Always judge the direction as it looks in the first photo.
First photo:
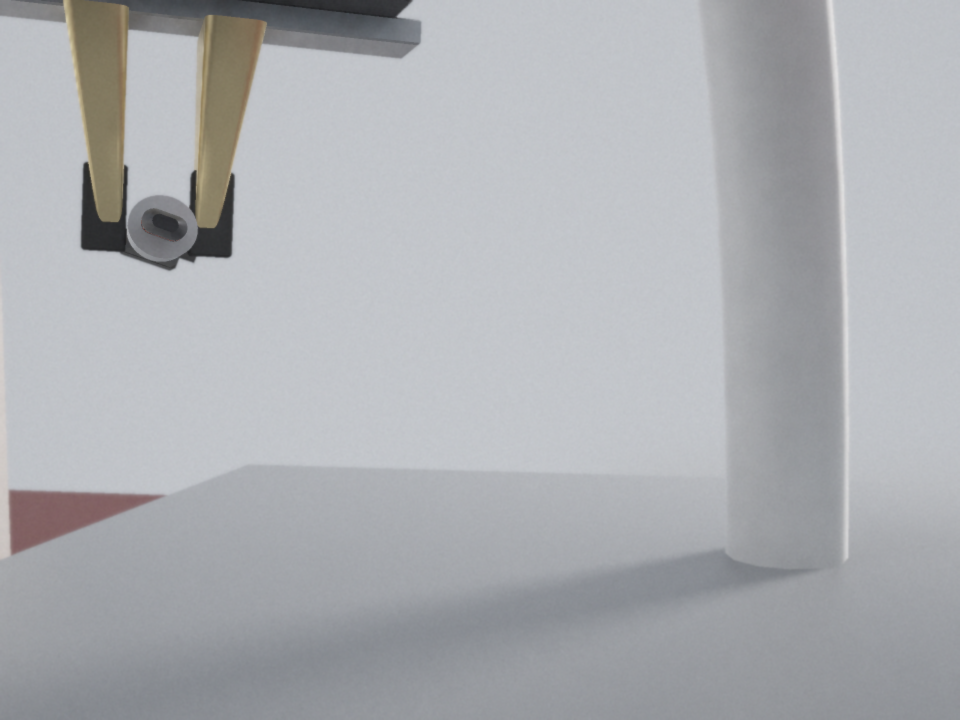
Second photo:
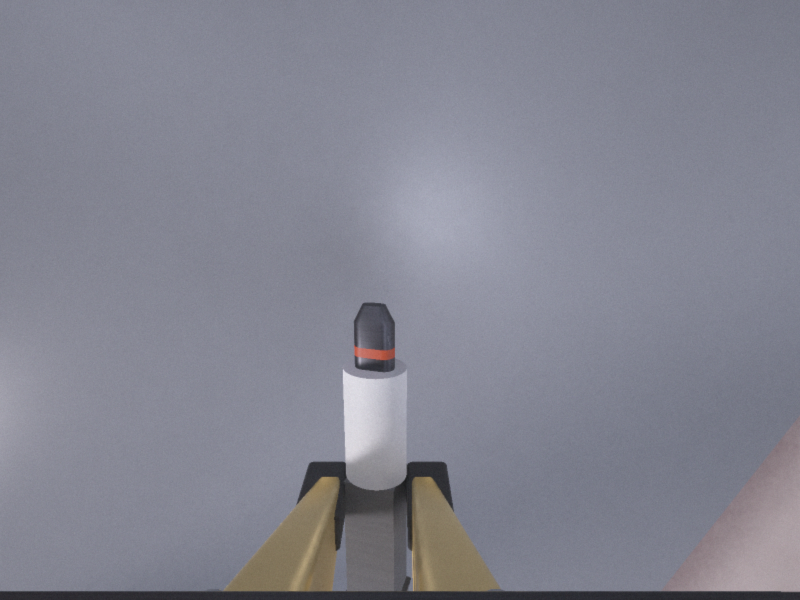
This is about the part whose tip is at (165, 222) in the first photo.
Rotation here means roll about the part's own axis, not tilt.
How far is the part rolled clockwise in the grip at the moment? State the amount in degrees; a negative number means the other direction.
17
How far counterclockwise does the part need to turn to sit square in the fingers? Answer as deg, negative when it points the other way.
17
